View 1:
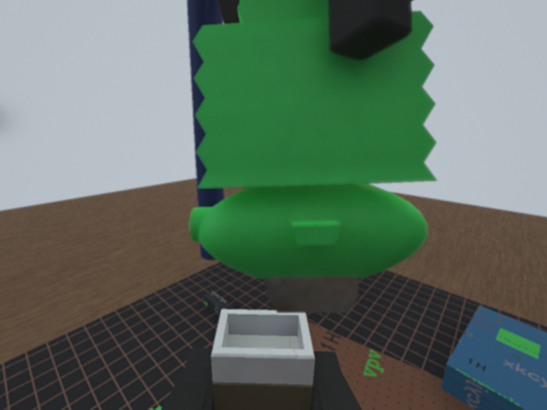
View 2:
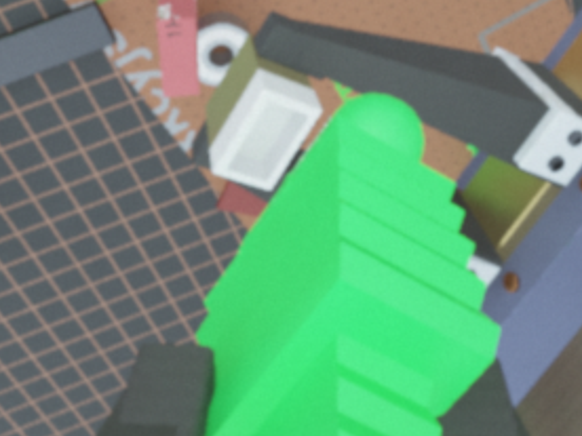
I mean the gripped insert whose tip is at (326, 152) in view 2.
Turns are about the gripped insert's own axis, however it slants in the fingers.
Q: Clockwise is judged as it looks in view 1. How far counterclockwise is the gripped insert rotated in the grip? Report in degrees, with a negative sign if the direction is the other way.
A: -31
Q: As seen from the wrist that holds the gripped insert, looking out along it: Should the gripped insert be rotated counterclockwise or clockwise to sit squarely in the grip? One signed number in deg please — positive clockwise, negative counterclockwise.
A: -31
